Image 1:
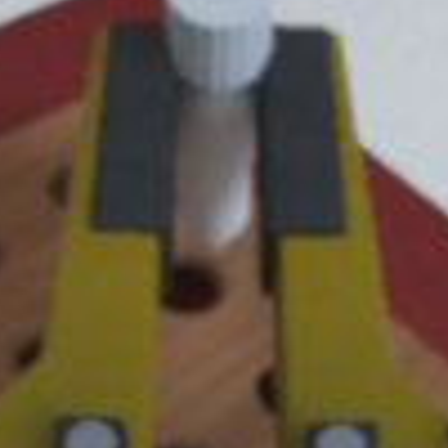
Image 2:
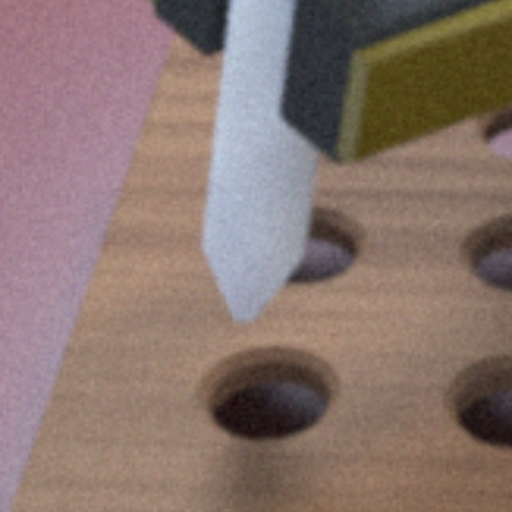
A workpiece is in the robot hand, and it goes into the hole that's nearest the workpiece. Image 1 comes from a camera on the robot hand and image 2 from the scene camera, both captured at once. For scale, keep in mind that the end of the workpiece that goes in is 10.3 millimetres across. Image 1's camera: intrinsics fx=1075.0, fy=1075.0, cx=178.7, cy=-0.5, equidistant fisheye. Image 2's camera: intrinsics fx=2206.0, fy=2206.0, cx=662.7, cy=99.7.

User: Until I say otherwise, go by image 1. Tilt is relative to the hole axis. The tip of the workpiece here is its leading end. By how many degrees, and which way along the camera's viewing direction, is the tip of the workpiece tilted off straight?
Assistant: 6.5° away from the camera
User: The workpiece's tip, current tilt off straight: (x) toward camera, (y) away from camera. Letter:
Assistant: y
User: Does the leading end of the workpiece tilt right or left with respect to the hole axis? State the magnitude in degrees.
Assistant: Right, 6.8°
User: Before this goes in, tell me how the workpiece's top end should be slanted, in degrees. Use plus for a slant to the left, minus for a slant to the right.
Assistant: -6.8°
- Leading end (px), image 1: (212, 246)
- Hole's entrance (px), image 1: (184, 279)
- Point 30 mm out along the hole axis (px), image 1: (214, 151)
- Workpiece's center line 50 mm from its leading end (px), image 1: (220, 14)
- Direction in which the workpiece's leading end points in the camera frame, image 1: [0.00, 0.74, 0.67]
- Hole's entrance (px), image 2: (268, 392)
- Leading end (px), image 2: (244, 313)
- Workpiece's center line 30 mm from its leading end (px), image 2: (276, 79)
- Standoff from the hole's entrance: 8.7 mm
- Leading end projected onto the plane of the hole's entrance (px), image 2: (248, 378)
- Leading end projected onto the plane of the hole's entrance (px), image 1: (204, 280)
